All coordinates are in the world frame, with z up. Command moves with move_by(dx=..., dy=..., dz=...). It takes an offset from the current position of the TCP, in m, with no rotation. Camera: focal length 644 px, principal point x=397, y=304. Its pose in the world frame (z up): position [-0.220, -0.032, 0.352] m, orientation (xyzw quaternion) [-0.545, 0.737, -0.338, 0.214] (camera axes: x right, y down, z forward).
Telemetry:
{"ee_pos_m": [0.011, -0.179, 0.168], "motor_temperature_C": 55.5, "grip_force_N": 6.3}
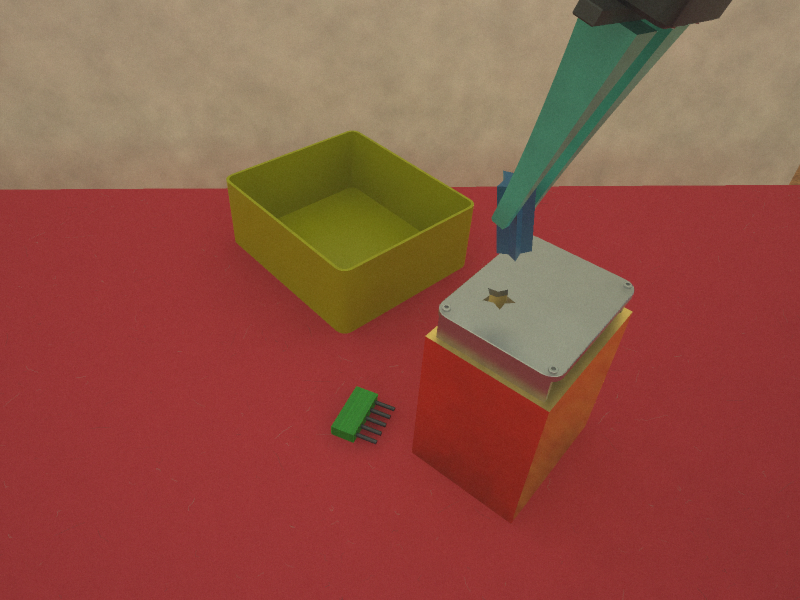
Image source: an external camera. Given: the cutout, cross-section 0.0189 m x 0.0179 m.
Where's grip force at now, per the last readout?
6.3 N
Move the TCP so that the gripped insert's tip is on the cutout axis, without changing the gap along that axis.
move_by(dx=0.002, dy=0.001, dz=0.000)
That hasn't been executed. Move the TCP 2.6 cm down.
move_by(dx=0.000, dy=0.000, dz=-0.026)
